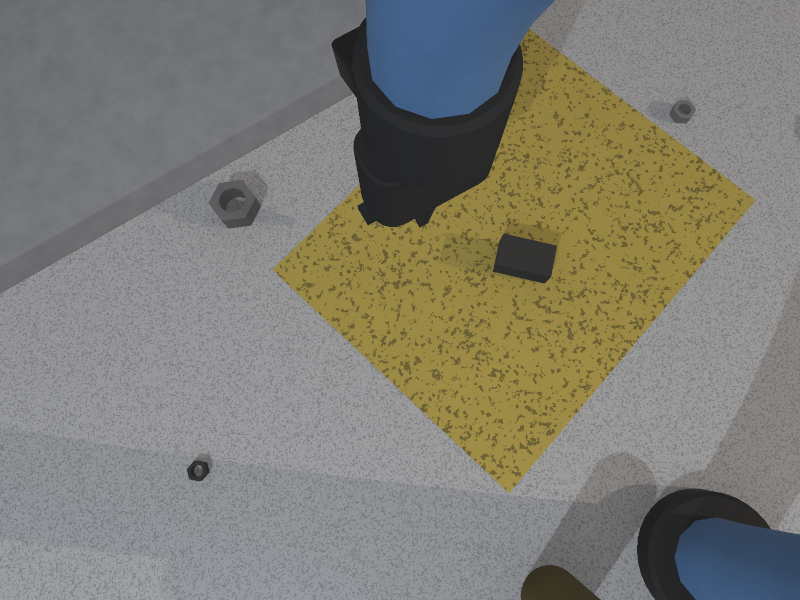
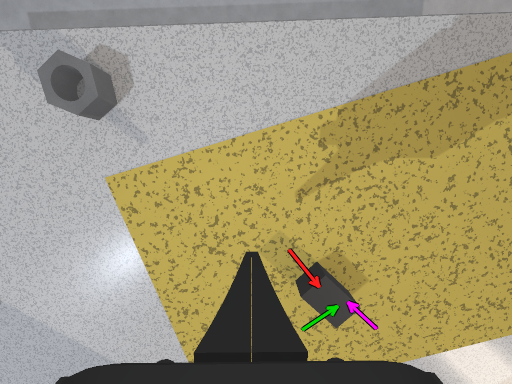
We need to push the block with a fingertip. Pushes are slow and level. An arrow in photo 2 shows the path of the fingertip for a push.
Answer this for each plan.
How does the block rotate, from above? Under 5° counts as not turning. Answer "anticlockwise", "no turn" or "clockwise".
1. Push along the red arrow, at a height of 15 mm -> no turn
